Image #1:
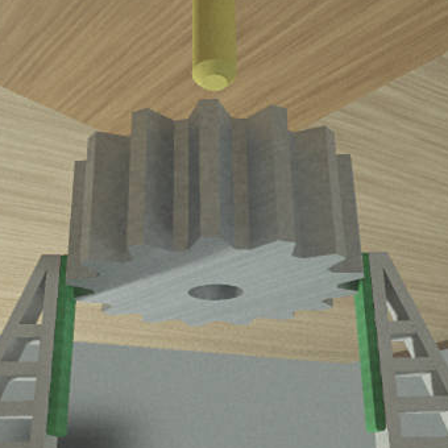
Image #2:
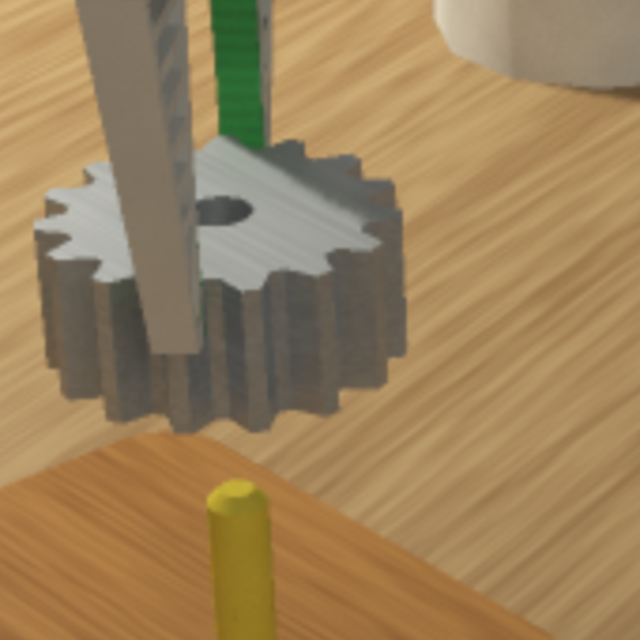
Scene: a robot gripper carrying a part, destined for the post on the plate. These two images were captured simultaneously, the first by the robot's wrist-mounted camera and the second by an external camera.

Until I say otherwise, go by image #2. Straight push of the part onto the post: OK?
Yes. It's lined up and straight, so slide it straight on.

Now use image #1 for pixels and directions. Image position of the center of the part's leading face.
(213, 182)

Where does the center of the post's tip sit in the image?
(214, 83)

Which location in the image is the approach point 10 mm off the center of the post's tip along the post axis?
(214, 125)

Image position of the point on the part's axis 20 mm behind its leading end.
(215, 283)

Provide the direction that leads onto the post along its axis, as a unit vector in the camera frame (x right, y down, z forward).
[-0.01, -0.95, 0.32]

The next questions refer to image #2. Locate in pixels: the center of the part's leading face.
(228, 349)

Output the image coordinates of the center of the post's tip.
(236, 488)

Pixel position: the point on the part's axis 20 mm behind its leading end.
(219, 221)

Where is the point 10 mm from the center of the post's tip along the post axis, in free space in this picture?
(232, 427)

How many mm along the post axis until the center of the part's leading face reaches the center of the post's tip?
22.5 mm

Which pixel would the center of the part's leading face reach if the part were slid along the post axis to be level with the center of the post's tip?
(237, 487)

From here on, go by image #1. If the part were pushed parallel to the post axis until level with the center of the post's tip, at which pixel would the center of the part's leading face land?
(213, 82)
